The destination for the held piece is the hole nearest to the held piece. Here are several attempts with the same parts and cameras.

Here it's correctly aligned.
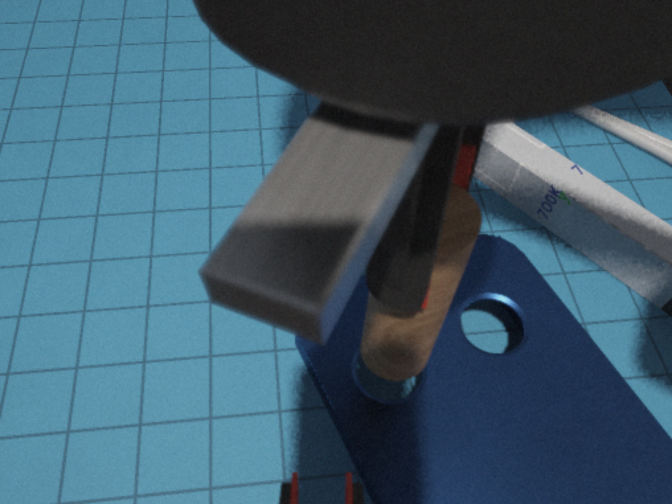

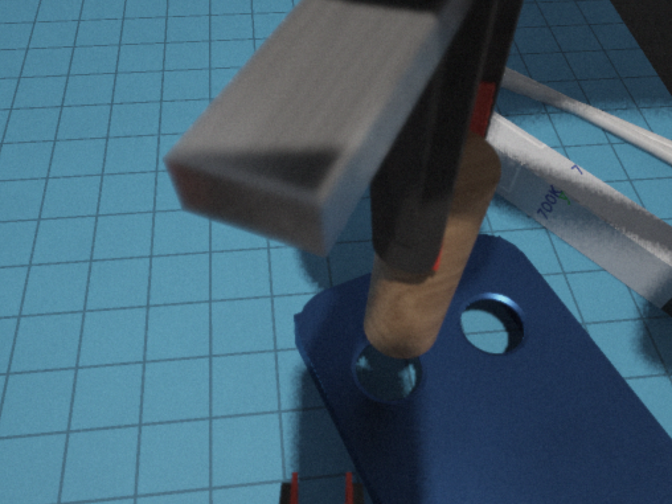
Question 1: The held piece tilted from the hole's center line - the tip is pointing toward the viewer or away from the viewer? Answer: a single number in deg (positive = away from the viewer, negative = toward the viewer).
0

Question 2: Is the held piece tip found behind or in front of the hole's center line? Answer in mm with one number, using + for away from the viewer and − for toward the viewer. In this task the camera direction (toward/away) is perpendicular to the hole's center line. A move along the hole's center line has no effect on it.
0
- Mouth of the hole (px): (389,368)

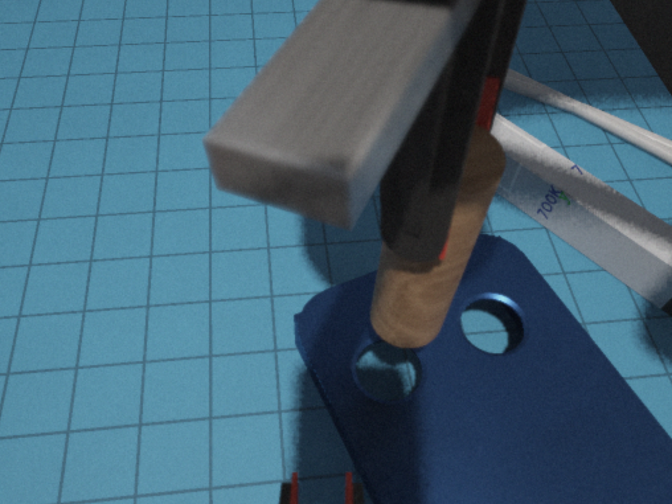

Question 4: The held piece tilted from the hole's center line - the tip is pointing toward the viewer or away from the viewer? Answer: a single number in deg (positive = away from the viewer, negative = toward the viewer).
0

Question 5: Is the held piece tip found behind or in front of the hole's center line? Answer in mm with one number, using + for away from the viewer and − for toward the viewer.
4
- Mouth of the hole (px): (389,368)

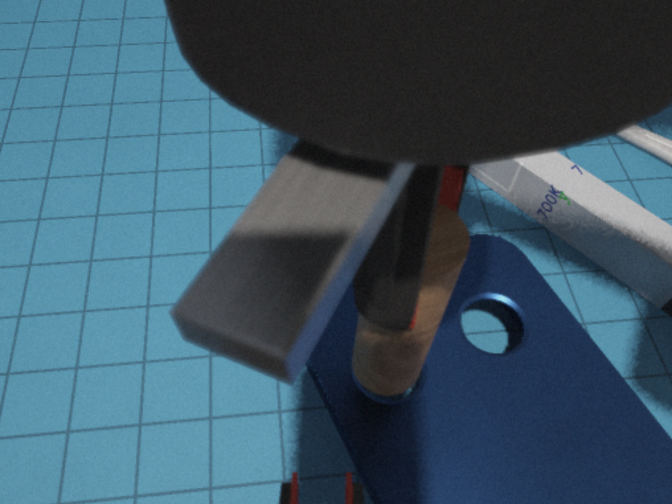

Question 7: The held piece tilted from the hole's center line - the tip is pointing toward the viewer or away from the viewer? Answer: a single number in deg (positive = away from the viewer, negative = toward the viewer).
0

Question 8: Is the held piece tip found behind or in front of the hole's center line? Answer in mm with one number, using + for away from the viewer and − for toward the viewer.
-4
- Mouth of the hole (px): (389,368)

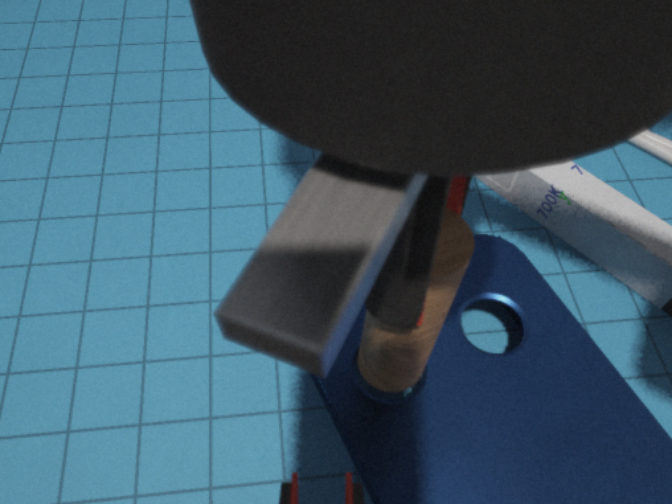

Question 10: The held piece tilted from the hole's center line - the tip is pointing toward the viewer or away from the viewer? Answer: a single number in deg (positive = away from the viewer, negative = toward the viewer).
0

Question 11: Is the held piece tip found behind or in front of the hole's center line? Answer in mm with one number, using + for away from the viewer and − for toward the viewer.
0
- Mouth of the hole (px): (389,368)

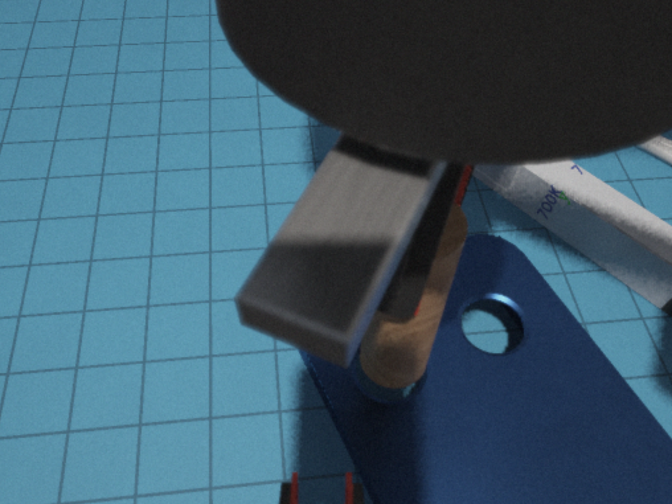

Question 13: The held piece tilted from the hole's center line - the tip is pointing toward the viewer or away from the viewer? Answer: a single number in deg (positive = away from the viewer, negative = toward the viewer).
-2

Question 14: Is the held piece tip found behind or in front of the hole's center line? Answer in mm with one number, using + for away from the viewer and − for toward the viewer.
0
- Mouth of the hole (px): (389,368)

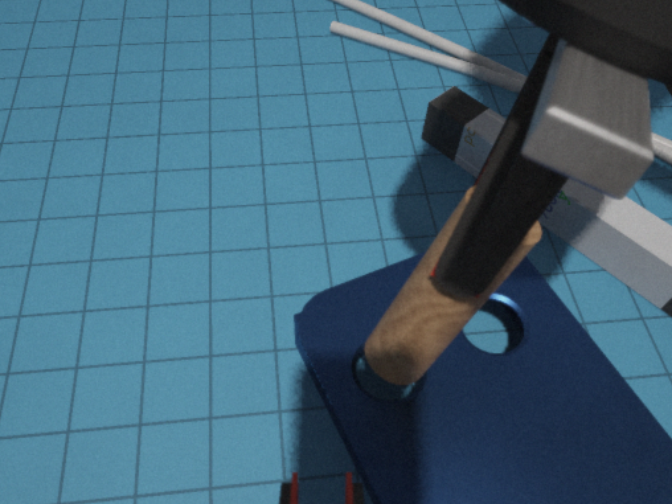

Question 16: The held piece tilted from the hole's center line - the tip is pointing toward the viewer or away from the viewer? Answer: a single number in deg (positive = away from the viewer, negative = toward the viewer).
-15

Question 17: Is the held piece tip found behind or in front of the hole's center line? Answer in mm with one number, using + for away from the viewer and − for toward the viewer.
2
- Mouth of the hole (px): (389,368)

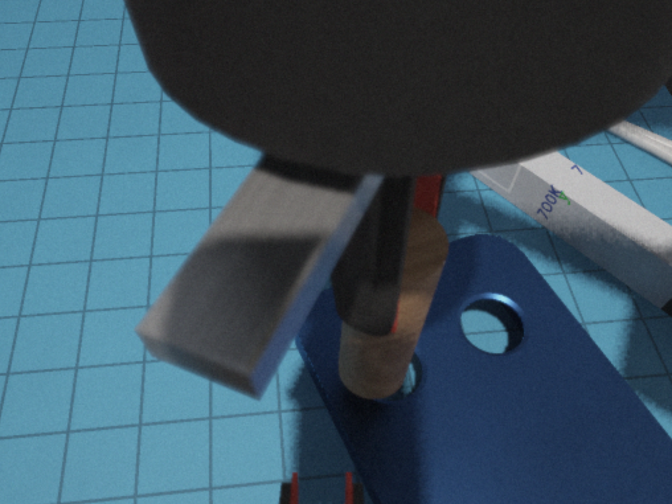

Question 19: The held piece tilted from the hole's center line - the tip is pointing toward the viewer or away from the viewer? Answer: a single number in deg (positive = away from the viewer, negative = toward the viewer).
0

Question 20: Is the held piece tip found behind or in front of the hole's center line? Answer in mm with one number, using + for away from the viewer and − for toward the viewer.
-5
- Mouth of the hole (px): (389,368)
